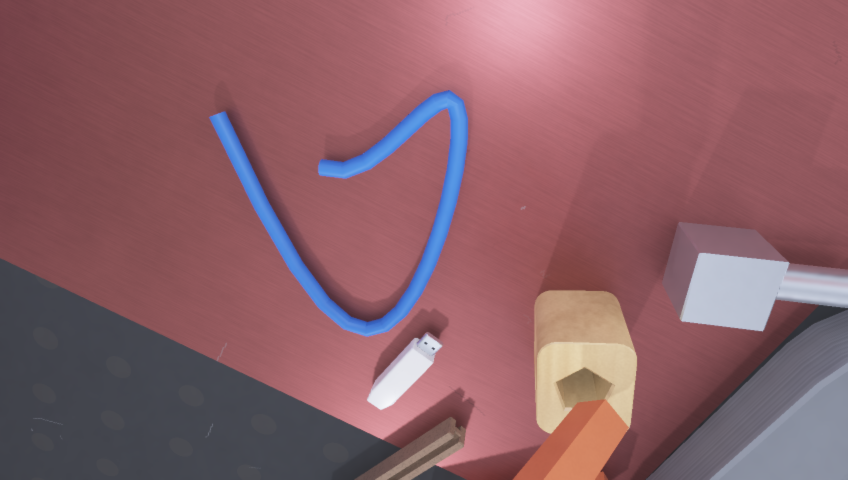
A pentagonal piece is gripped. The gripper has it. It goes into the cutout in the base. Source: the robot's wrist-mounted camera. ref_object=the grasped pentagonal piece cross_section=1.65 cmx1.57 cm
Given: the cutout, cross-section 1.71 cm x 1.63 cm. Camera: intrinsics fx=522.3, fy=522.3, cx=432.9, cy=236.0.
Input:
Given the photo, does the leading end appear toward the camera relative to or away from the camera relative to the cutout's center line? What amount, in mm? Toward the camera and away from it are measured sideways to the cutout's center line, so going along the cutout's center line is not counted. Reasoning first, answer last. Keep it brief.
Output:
Leading end at x=601, y=421, cutout at x=583, y=392
Gap along the axis ≈ 6.1 mm
Pushed straight in, it lands at x=598, y=407
Its miss has a component of 16.9 px away from the camera
Scale that way ≈ 2.51 px/mm
Offset = 16.9 / 2.51 = 6.7 mm
Answer: away, 6.7 mm
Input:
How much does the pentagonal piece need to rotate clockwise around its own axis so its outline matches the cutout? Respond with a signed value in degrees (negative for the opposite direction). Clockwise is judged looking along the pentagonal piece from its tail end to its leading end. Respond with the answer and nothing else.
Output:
-5
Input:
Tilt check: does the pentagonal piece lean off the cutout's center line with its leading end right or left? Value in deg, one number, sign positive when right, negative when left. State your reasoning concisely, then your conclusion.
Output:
Leading end at x=601, y=421
20 mm back along its center line: x=572, y=460
If it were straight, that would be at x=611, y=474
The difference has a component of 36.2 px left
At about 3.71 px/mm, that's 36.2 / 3.71 = 9.8 mm
Its tail end leans asin(9.8 / 20) = 29° that way, so its leading end points right
Answer: +29
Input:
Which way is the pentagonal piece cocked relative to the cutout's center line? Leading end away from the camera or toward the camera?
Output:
away
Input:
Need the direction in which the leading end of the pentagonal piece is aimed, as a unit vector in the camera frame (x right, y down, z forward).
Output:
[0.63, -0.29, 0.72]
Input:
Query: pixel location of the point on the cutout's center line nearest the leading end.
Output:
x=585, y=405
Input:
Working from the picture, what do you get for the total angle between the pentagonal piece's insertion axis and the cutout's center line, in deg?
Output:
31 degrees
